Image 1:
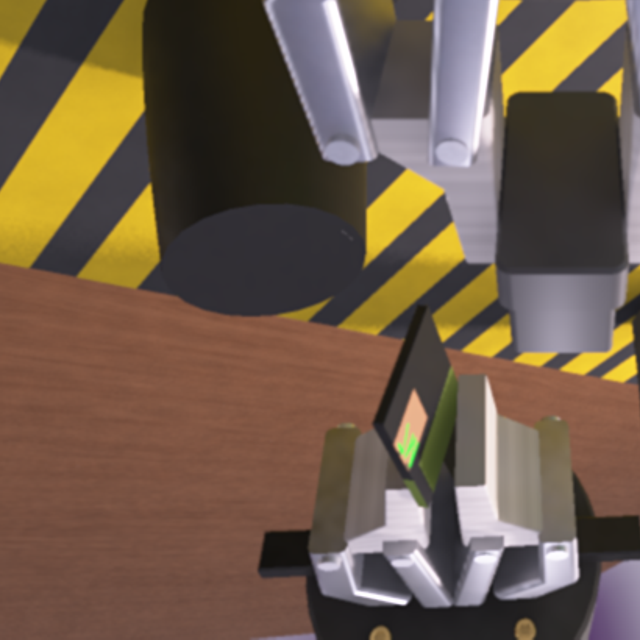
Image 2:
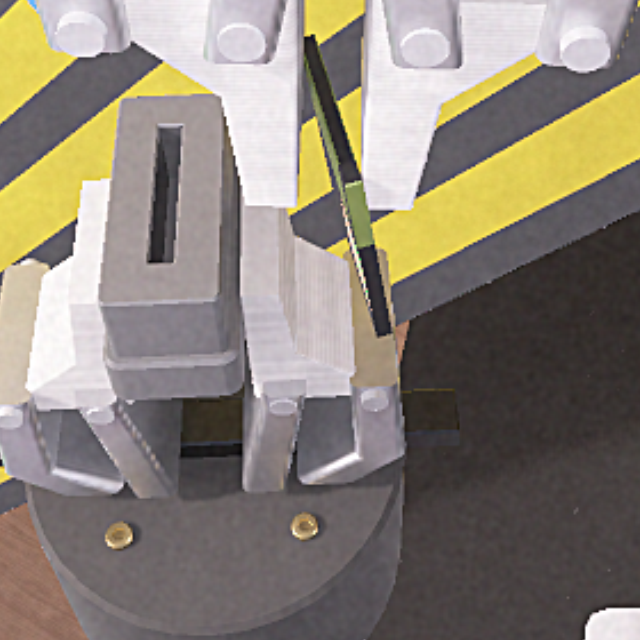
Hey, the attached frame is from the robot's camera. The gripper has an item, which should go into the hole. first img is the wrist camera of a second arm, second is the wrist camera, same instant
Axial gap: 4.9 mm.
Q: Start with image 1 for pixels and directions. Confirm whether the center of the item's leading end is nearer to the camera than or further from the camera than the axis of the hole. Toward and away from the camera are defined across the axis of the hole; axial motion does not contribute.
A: Nearer

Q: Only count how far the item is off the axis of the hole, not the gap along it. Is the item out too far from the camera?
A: No

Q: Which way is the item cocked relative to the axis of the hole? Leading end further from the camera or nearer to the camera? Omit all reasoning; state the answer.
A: Further

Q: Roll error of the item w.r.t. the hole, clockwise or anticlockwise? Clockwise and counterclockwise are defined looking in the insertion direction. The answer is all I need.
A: Anticlockwise

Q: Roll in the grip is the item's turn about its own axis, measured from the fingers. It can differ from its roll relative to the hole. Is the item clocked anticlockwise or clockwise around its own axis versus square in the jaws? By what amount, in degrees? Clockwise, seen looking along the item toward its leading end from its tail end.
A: 15° anticlockwise

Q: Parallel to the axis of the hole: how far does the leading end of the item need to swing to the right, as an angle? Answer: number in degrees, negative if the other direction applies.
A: 7

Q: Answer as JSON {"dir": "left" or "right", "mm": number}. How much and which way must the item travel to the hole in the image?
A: {"dir": "right", "mm": 30.2}

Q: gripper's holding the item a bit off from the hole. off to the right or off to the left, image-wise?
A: to the left

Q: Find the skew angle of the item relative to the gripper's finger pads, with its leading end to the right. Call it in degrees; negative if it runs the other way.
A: -9
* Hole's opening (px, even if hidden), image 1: [561, 262]
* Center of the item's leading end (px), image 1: [401, 360]
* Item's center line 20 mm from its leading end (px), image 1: [428, 418]
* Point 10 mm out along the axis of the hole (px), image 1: [561, 295]
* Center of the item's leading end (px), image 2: [361, 261]
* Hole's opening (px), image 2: [166, 190]
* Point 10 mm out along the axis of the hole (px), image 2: [157, 145]
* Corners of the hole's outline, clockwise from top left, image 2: [159, 125], [182, 124], [173, 261], [148, 262]
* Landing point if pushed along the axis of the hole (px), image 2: [362, 282]
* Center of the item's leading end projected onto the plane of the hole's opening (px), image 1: [397, 344]
